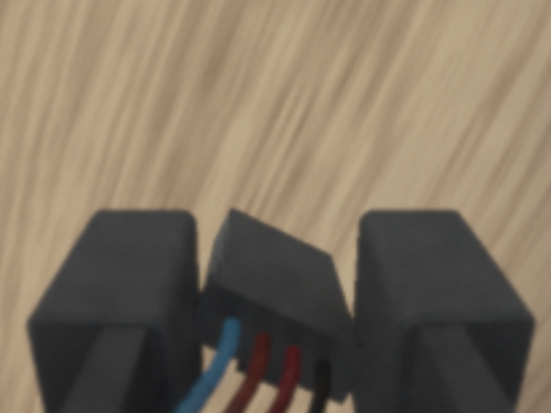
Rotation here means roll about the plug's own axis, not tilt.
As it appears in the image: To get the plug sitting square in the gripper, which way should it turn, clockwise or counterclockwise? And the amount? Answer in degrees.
counterclockwise, 26°
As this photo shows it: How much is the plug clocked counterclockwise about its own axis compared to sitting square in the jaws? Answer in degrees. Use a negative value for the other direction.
-26
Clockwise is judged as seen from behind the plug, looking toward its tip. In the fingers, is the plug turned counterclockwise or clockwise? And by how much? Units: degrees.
clockwise, 26°
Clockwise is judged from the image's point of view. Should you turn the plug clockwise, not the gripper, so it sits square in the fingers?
no
